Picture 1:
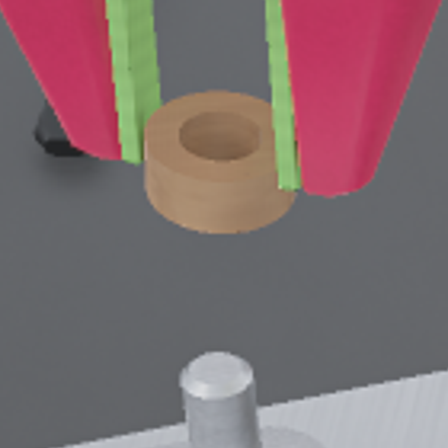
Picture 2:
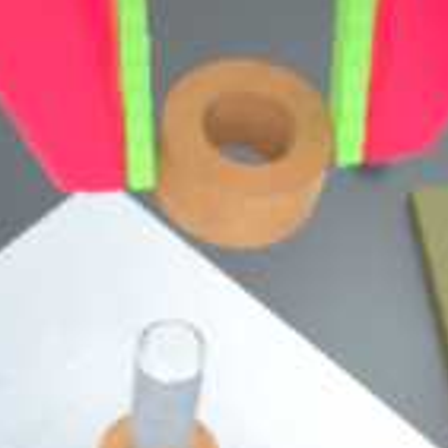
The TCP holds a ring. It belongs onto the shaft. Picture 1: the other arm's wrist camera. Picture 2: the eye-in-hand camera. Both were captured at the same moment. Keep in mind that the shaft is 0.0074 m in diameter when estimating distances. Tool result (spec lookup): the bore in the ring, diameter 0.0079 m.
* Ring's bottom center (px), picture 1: (221, 189)
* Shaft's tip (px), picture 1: (215, 368)
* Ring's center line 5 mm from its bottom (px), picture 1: (220, 148)
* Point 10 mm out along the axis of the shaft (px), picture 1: (204, 290)
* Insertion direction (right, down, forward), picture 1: [-0.04, 0.72, 0.69]
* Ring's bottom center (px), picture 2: (233, 182)
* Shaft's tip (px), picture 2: (171, 344)
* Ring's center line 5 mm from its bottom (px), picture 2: (245, 139)
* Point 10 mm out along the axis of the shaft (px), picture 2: (178, 281)
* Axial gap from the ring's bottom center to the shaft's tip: 23.6 mm
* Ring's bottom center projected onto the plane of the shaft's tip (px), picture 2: (208, 345)
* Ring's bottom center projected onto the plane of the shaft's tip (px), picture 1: (245, 378)
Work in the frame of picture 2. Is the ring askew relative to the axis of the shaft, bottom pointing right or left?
Left
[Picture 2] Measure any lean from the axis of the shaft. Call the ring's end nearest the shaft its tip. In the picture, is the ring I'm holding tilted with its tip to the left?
Yes
